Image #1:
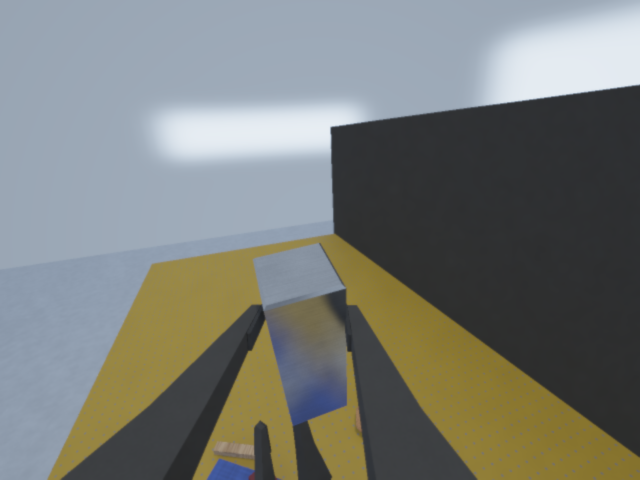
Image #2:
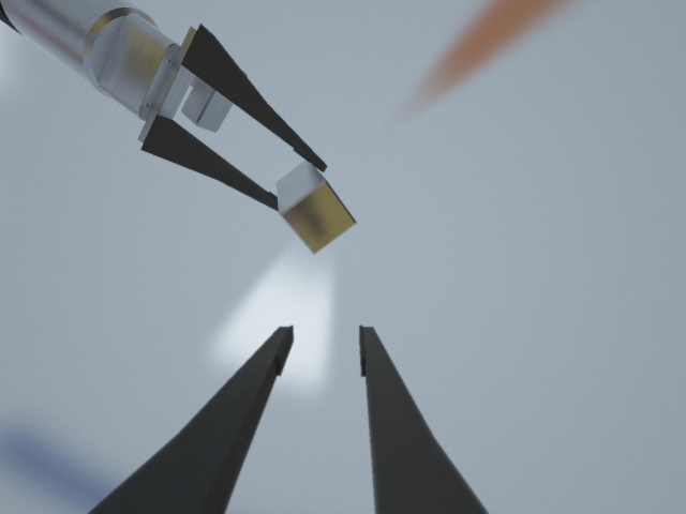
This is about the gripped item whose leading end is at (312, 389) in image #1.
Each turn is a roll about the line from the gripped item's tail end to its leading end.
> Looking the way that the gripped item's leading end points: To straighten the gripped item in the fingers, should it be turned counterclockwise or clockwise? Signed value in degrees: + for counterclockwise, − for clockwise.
-19
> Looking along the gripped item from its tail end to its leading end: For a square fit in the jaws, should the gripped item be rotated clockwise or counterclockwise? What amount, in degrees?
19 deg clockwise
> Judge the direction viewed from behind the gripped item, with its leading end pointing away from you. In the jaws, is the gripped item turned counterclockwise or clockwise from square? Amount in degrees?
19 deg counterclockwise
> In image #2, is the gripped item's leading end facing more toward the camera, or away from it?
toward
